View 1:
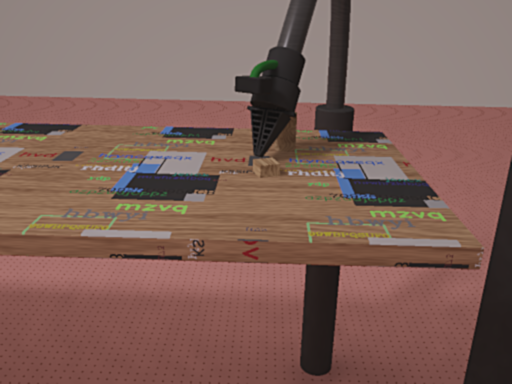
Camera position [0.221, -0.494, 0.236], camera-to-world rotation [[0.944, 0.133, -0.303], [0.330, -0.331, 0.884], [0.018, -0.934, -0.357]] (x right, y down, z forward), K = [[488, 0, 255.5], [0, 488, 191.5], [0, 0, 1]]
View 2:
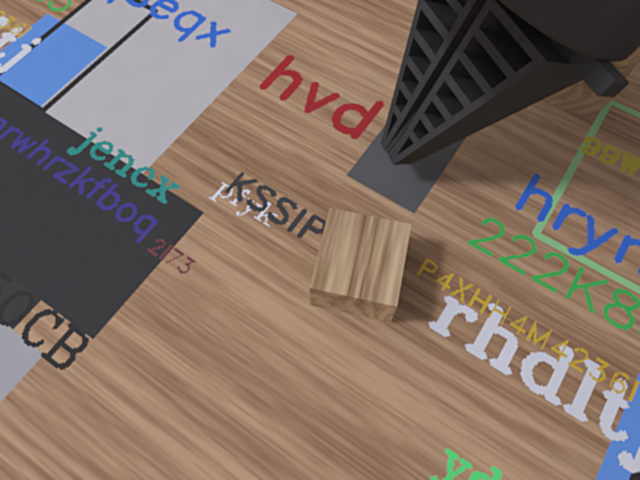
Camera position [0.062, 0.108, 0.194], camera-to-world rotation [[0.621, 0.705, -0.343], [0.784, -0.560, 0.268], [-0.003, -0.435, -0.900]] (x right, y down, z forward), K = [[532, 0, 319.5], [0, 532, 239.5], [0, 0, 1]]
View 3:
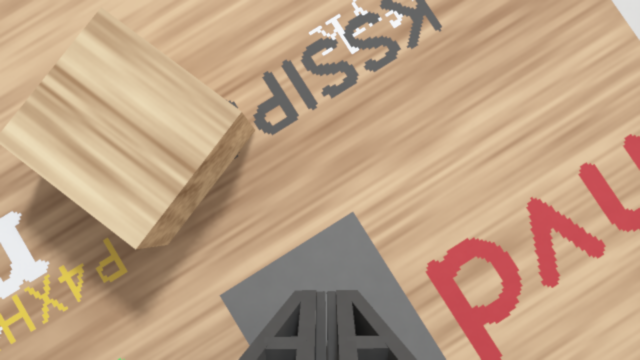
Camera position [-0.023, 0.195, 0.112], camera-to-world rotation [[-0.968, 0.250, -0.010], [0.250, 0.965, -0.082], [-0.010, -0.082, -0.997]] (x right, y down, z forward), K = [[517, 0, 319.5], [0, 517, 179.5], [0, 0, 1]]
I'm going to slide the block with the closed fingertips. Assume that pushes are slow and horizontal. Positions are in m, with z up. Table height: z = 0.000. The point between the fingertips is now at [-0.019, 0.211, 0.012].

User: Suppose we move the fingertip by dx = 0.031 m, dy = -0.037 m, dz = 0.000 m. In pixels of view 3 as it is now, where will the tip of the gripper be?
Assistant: [123, 166]

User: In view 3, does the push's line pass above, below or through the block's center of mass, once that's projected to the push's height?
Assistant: Below it

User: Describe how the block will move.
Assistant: It slides, and turns clockwise by about 30° (seen from above).
